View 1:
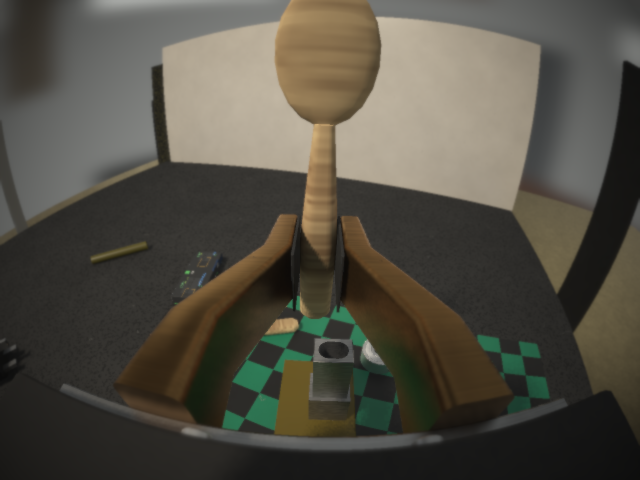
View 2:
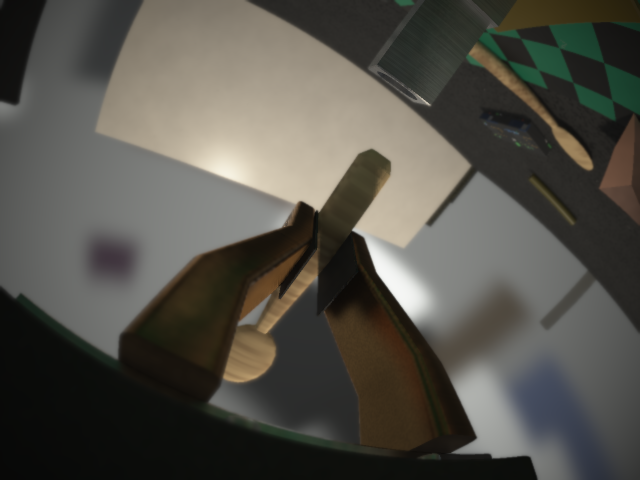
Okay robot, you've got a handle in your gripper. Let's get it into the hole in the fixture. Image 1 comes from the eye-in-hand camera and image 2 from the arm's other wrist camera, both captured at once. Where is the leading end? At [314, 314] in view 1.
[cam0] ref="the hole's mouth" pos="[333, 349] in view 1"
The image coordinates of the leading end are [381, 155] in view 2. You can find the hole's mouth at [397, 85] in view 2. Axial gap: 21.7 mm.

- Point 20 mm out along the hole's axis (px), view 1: [336, 322]
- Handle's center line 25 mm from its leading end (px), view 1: [316, 275]
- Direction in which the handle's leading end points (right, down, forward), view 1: [-0.04, 0.78, 0.63]
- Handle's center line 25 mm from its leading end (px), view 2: [339, 214]
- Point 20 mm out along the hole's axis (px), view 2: [361, 136]
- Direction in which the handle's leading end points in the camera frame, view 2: [0.54, -0.78, -0.31]
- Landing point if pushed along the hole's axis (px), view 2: [418, 103]
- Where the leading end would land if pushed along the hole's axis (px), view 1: [314, 344]
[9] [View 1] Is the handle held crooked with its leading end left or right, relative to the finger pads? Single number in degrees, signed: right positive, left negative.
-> -1
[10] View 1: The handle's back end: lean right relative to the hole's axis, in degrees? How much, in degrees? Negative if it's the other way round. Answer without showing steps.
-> +1
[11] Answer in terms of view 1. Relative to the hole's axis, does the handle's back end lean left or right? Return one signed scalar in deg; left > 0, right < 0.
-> -1
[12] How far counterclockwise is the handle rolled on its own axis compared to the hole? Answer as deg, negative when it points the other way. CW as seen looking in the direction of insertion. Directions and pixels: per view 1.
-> +4
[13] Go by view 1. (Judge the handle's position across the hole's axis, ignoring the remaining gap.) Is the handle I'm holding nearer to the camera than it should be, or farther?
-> It's farther than it should be.
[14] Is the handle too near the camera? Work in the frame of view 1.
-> No
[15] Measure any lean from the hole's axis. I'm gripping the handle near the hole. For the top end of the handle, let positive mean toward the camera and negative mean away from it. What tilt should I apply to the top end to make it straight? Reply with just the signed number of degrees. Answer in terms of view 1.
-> -8
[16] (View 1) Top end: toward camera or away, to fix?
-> away
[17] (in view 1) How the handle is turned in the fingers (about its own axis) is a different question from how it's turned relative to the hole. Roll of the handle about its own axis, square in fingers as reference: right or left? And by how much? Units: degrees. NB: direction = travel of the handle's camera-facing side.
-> 2° right
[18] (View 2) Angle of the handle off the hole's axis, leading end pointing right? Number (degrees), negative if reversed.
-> -1
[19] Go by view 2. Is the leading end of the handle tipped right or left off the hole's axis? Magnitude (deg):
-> 1° left
